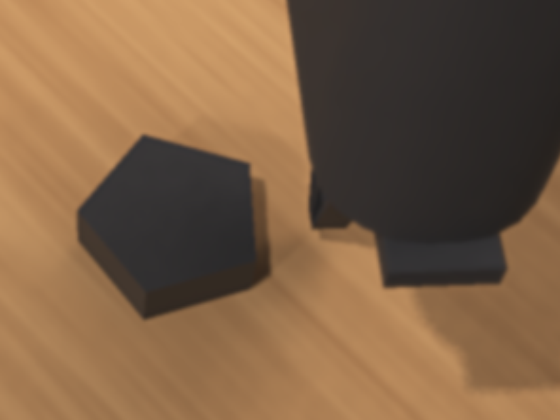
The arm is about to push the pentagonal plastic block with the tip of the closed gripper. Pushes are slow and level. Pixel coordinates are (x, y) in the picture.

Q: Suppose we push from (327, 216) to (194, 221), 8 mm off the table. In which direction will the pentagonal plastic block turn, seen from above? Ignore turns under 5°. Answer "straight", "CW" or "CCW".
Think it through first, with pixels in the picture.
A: In the picture, it goes mostly left.
The center of mass is at (172, 225).
The push's line passes through the center of mass.
Pushing left, through the center of mass, slides it with almost no turn.
Answer: straight
